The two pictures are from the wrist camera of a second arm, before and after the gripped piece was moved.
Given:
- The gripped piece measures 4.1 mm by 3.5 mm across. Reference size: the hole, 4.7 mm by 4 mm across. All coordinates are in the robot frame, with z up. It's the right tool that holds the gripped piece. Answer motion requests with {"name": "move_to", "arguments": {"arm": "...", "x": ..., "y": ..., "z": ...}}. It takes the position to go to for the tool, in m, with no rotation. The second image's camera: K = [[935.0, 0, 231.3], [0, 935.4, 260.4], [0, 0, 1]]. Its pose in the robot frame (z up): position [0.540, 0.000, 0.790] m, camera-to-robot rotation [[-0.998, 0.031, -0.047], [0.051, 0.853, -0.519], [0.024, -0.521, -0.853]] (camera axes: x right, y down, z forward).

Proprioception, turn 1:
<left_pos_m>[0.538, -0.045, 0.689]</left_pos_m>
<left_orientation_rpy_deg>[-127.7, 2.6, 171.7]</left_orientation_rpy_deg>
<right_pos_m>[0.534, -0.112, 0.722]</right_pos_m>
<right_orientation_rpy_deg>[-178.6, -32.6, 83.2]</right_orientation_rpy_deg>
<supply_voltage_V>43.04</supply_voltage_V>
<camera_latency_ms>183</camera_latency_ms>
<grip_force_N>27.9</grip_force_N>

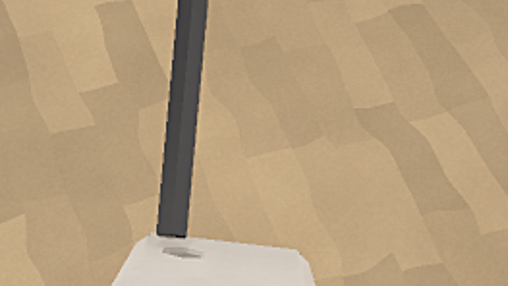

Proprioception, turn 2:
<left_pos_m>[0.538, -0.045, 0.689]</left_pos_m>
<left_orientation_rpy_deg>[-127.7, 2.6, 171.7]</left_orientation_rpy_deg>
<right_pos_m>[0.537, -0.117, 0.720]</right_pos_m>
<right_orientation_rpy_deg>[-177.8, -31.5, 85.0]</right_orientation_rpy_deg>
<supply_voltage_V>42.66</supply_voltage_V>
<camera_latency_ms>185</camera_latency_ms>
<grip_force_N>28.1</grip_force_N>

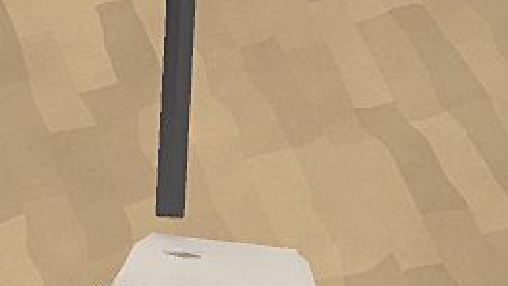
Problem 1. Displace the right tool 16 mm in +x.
{"name": "move_to", "arguments": {"arm": "right", "x": 0.553, "y": -0.117, "z": 0.720}}
